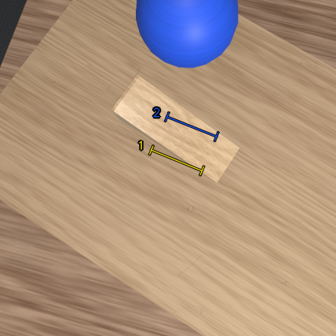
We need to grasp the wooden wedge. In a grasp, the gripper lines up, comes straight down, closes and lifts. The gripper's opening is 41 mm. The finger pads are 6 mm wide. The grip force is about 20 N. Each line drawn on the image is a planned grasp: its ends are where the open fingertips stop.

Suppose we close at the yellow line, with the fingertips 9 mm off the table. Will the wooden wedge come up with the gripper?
No
